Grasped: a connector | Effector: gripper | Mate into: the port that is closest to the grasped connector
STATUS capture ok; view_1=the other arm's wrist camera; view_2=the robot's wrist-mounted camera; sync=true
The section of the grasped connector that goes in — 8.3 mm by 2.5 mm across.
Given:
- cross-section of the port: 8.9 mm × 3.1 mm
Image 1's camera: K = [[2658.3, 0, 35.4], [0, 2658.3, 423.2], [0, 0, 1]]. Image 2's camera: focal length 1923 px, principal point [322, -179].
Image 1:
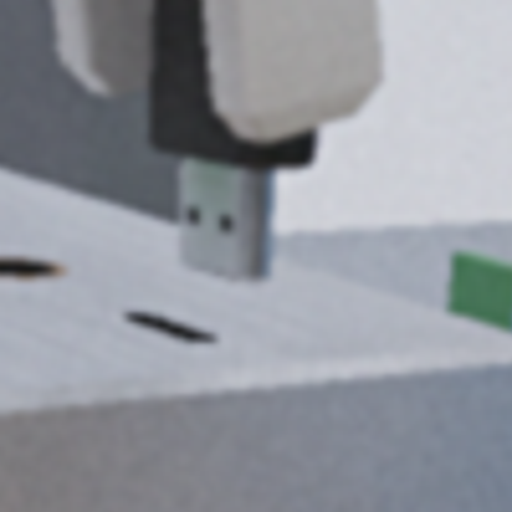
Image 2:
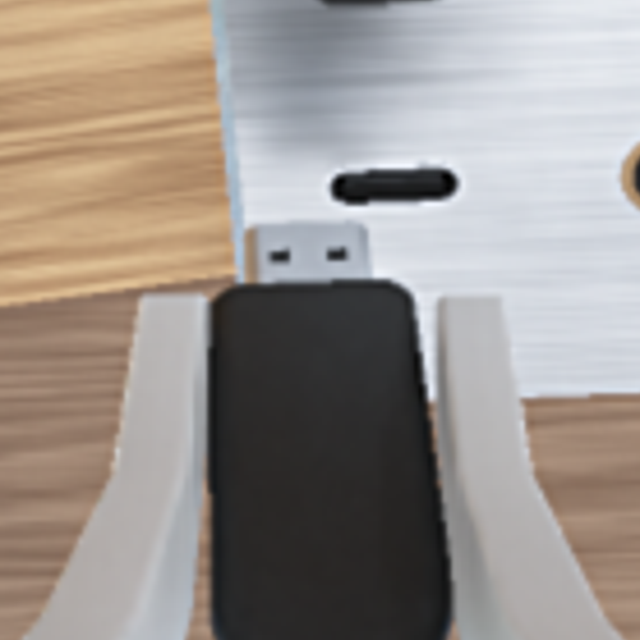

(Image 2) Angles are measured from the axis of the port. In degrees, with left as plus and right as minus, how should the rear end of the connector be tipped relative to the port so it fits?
+3°

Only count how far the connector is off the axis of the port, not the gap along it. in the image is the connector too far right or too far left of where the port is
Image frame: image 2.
too far left

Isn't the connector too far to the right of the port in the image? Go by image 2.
No

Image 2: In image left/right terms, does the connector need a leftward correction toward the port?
No
